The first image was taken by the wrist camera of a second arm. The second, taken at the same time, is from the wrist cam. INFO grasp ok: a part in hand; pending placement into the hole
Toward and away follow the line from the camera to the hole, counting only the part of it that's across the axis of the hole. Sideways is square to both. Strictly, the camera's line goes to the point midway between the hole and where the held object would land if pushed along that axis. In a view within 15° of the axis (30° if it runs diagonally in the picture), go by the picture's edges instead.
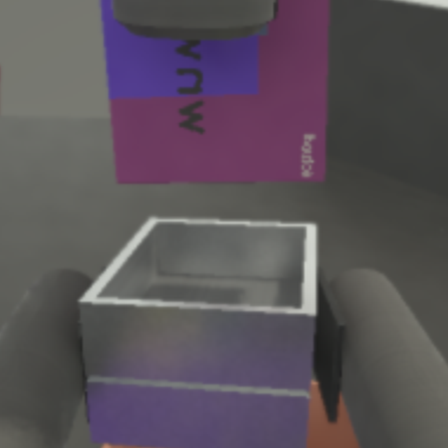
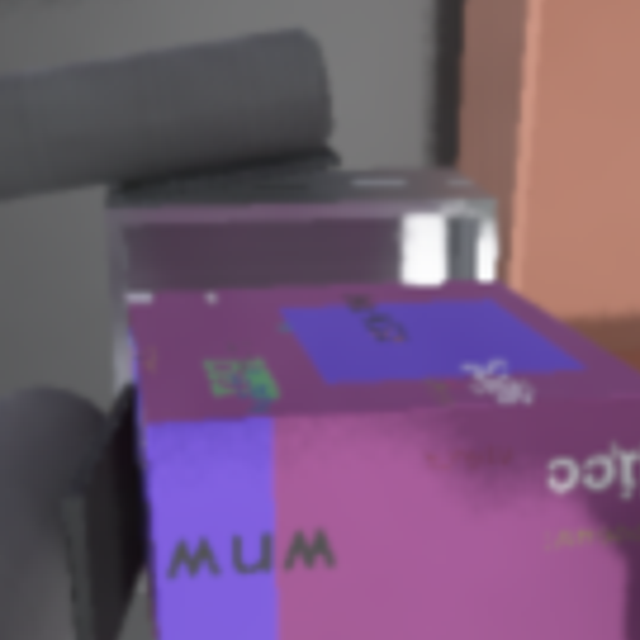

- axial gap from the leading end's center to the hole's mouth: 0.0159 m
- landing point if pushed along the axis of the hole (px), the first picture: [233, 259]
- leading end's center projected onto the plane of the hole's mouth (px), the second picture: [300, 367]
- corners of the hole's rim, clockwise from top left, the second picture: [121, 224], [480, 214], [472, 449], [136, 467]
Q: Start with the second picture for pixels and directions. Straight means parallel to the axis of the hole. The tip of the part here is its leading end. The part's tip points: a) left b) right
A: a
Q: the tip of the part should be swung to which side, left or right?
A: right
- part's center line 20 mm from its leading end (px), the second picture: [351, 468]
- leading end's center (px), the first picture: [235, 160]
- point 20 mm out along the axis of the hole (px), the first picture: [216, 132]
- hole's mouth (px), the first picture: [216, 257]
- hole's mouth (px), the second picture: [305, 343]
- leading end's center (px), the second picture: [317, 409]
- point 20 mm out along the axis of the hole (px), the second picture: [328, 395]
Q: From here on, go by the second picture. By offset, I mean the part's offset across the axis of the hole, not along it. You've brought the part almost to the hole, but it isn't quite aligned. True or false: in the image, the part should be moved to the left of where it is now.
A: False
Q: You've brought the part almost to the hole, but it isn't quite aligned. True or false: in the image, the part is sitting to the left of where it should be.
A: True
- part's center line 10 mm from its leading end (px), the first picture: [233, 91]
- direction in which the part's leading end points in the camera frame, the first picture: [0.04, 0.93, 0.38]
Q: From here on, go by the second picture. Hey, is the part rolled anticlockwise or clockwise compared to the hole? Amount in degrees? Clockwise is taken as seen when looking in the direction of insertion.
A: 0.0°
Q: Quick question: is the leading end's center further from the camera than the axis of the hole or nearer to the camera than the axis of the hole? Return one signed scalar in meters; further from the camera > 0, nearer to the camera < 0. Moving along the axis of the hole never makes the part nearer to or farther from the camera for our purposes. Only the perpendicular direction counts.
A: +0.0025
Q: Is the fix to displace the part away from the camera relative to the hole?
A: No
